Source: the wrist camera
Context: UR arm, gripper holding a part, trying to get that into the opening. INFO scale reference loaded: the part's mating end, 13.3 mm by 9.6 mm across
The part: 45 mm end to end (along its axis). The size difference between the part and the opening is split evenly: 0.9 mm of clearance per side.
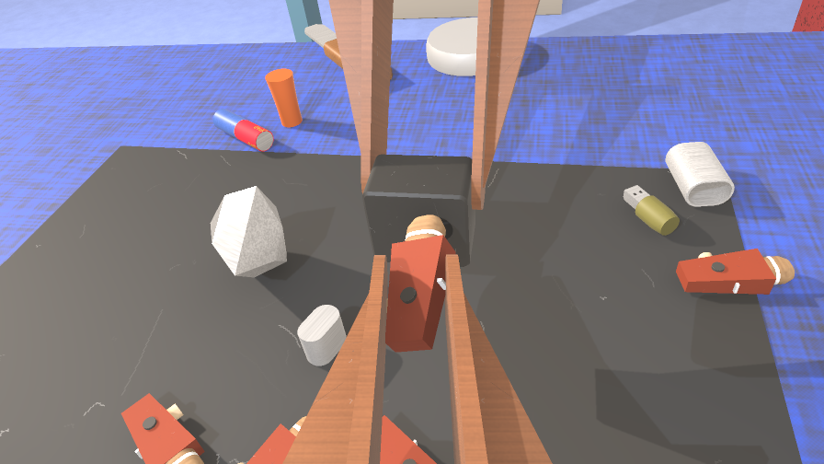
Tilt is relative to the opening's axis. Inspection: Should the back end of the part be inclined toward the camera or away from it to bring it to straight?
The back end should be inclined 10° toward the camera.
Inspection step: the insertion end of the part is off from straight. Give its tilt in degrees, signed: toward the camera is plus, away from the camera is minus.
10°
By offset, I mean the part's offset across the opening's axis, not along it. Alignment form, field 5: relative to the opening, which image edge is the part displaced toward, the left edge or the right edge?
Left edge
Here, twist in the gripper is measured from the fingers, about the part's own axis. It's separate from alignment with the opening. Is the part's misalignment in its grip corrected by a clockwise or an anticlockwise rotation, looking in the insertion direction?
Clockwise
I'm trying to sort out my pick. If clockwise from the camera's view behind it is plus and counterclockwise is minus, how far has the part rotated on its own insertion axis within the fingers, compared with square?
-26°
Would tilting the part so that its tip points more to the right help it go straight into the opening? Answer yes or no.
yes
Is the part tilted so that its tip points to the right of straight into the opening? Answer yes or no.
no
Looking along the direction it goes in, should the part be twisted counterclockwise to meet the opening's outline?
No.
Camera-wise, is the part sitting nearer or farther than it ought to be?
nearer
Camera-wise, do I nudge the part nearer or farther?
farther
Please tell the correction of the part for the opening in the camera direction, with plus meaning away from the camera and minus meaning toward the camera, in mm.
+6.1 mm
